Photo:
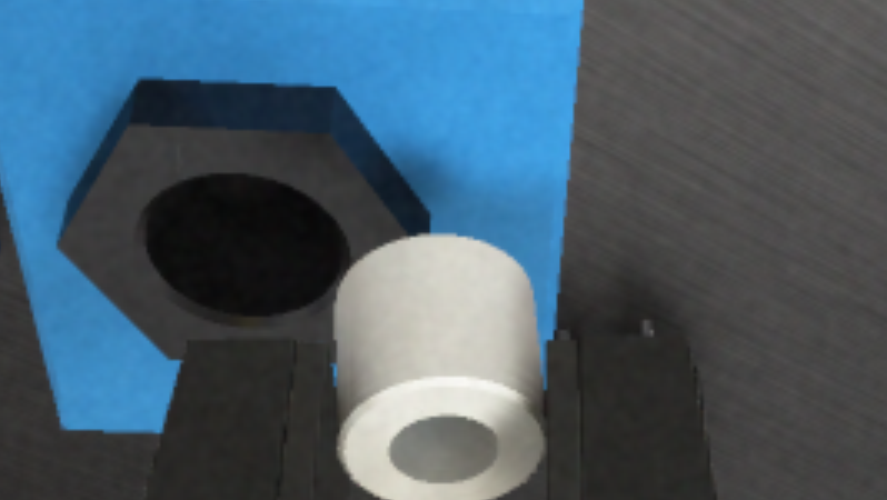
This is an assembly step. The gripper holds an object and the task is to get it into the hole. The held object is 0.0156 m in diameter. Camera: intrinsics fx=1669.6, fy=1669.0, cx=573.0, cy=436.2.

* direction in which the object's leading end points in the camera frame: [-0.10, -0.78, 0.61]
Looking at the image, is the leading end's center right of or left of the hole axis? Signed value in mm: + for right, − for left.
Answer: 15.8
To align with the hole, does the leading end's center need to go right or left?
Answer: left
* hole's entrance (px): (243, 254)
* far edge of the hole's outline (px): (240, 321)
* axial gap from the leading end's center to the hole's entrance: 10.0 mm
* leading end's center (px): (435, 305)
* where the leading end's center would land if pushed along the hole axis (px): (439, 218)
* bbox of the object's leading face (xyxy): [336, 235, 533, 369]
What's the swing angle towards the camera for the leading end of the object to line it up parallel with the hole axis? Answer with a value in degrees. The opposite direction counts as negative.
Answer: -1.1
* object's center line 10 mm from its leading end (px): (441, 403)
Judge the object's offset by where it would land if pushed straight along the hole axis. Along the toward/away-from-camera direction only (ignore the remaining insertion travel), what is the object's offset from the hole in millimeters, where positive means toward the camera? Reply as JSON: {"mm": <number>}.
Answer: {"mm": 6.8}
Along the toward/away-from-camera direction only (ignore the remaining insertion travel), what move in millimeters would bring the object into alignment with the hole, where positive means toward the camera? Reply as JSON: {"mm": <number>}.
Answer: {"mm": -6.8}
